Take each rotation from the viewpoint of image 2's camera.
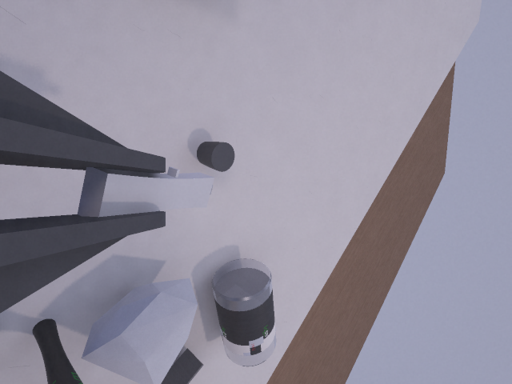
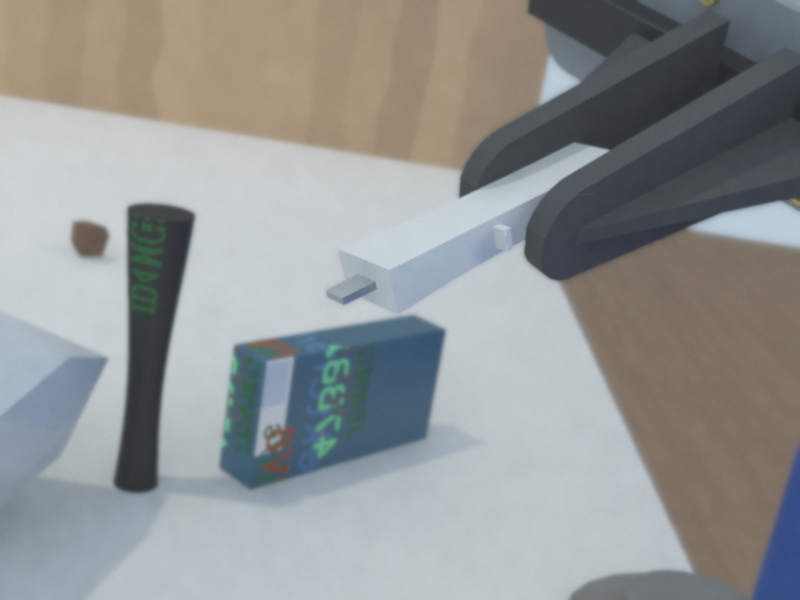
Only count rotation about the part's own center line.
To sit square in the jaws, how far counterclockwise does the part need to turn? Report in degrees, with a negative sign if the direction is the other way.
-18.2
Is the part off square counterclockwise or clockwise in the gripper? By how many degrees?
Counterclockwise, 18.2 deg
